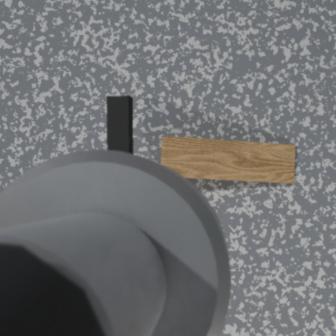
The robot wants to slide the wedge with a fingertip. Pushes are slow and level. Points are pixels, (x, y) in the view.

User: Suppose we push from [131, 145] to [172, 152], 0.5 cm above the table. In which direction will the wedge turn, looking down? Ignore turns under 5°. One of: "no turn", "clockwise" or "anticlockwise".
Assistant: no turn
